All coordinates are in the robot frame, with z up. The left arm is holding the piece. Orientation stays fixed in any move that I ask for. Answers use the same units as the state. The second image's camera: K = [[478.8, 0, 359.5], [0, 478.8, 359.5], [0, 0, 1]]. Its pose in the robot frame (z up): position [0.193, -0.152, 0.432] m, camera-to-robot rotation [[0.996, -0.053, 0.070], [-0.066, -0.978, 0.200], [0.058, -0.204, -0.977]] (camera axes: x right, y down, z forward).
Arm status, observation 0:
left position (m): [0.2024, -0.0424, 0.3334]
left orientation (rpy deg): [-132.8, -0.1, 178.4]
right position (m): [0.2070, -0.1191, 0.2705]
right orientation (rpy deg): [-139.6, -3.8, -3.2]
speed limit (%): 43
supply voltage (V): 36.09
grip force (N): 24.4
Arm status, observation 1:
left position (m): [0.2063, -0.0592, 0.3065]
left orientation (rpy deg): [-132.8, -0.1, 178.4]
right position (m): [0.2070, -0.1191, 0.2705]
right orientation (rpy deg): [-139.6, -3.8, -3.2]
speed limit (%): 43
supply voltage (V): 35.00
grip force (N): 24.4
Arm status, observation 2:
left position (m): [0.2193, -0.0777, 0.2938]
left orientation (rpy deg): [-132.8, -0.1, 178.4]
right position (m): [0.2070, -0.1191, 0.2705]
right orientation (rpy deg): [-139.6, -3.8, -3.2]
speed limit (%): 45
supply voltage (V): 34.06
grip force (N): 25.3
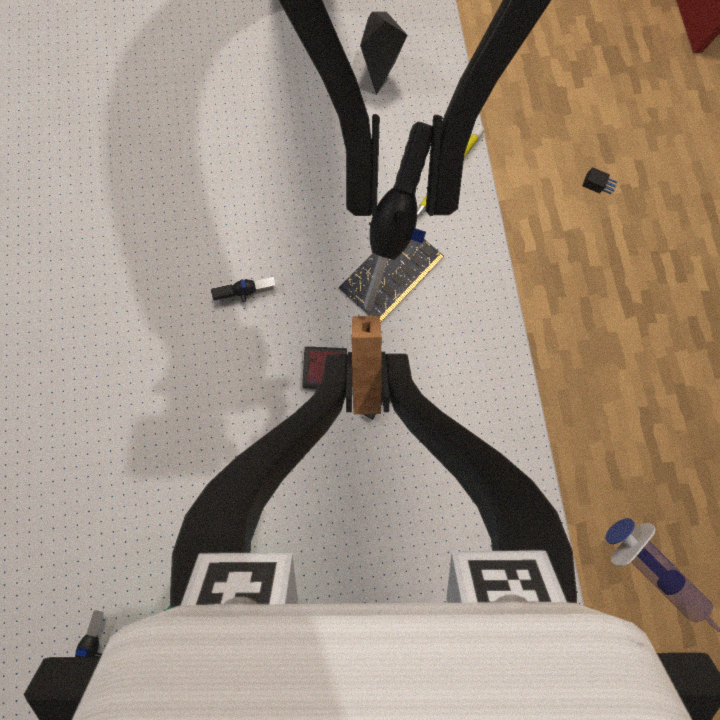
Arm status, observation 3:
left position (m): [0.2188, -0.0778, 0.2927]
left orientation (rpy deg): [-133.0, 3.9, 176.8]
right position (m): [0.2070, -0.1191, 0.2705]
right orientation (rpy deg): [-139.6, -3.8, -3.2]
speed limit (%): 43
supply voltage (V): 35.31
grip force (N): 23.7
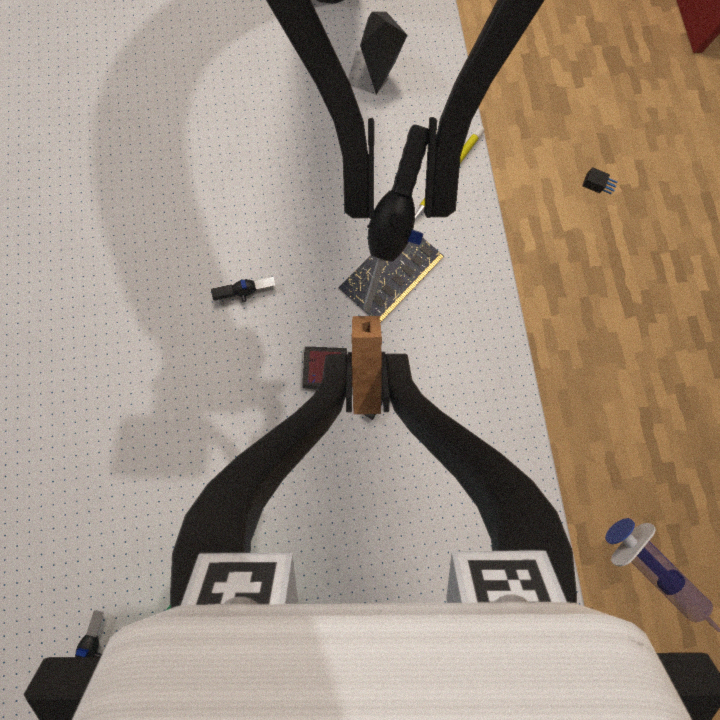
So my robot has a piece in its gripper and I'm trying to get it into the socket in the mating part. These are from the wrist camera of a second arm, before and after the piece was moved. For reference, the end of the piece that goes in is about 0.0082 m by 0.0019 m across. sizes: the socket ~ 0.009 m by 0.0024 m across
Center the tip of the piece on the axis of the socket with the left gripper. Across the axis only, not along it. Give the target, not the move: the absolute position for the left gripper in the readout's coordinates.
[0.2181, -0.0825, 0.2982]

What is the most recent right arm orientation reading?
[-139.6, -3.8, -3.2]

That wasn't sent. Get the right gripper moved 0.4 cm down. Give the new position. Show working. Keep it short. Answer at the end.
Now at [0.2070, -0.1191, 0.2705]
Move by [0.0000, 0.0000, -0.0040]
x: 0.2070 + 0.0000 = 0.2070
y: -0.1191 + 0.0000 = -0.1191
z: 0.2705 - 0.0040 = 0.2665
So: [0.2070, -0.1191, 0.2665]
